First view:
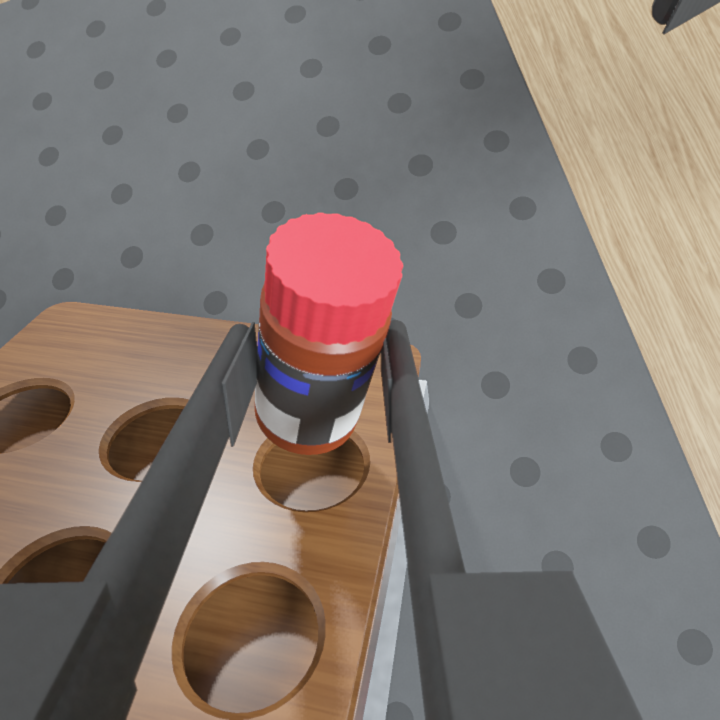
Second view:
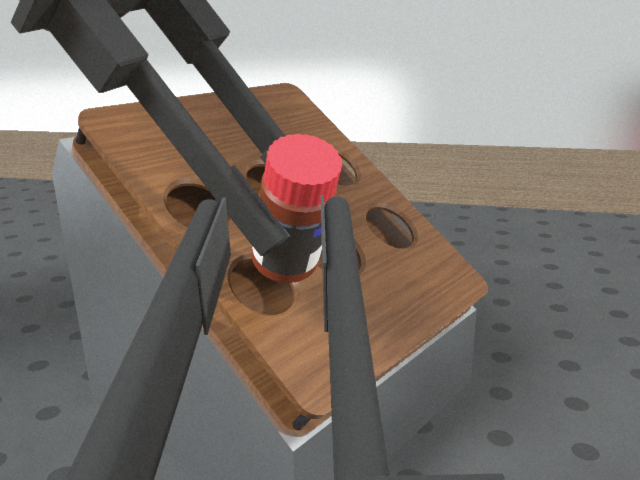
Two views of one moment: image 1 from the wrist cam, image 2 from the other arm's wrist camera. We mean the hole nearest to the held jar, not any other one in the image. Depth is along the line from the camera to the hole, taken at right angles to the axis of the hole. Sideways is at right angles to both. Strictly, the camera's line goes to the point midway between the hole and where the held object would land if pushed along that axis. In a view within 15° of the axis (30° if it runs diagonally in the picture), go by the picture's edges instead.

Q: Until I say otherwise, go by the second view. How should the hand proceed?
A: Tilt the held jar's back end 13° right and 9° away from the camera, pivoting on its leading end. Move the held jar 2 mm left. Then guide it straight in.
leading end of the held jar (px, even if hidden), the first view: (306, 412)
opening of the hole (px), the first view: (311, 461)
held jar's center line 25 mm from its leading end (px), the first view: (316, 361)
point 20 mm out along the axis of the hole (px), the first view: (306, 419)
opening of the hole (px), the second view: (264, 283)
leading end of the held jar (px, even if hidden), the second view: (284, 258)
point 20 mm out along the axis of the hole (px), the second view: (280, 258)
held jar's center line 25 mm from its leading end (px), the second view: (291, 222)
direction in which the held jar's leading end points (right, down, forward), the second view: [-0.17, 0.65, 0.74]
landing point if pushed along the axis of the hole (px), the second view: (267, 285)
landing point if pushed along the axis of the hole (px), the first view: (311, 457)
